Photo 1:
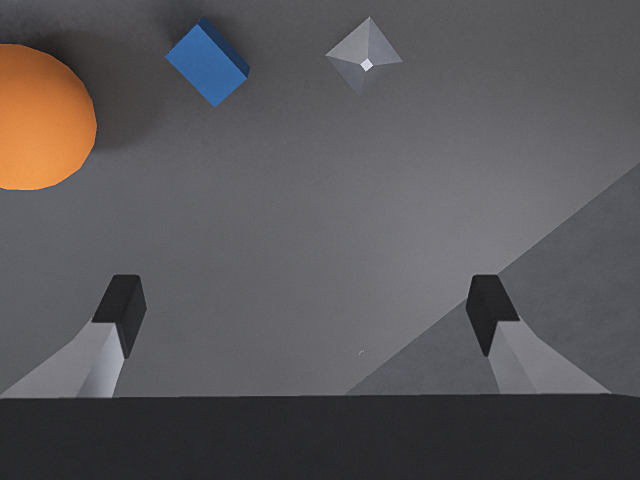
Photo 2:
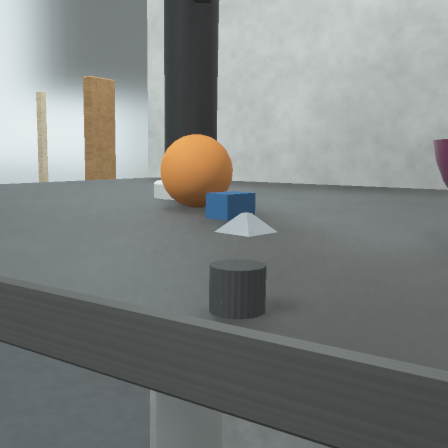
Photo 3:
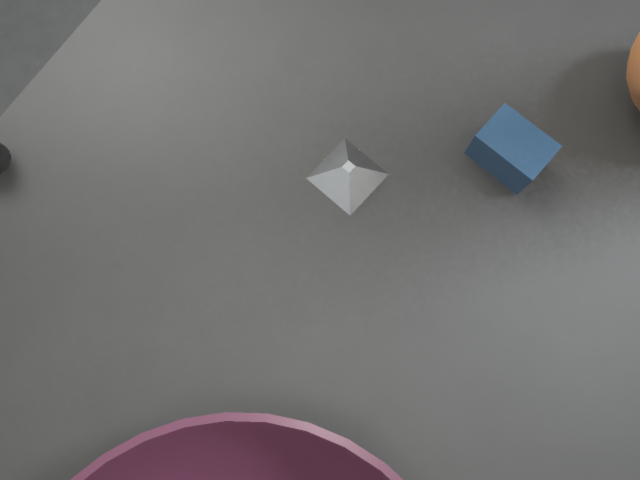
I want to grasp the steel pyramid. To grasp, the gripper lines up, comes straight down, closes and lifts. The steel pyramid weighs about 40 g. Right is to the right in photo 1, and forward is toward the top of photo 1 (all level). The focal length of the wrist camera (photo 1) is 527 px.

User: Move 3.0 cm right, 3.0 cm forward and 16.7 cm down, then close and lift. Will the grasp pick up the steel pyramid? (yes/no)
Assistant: no

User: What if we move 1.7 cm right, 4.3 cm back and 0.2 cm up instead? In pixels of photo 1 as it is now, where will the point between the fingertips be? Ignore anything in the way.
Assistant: [358, 390]

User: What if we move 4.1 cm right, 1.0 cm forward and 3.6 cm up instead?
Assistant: [477, 352]

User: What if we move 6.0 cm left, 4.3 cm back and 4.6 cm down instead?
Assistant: [165, 304]

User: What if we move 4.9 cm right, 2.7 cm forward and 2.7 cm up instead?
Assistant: [511, 273]
